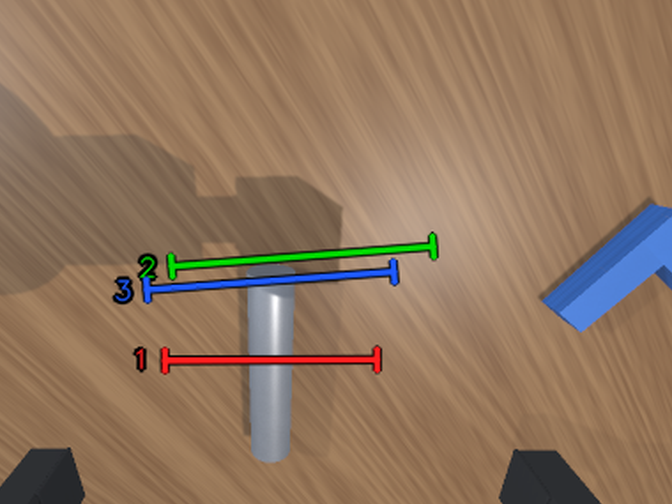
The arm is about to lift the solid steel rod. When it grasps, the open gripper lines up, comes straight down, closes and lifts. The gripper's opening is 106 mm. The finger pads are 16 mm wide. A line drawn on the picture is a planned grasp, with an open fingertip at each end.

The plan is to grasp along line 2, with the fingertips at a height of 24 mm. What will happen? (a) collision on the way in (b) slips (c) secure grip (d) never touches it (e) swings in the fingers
d
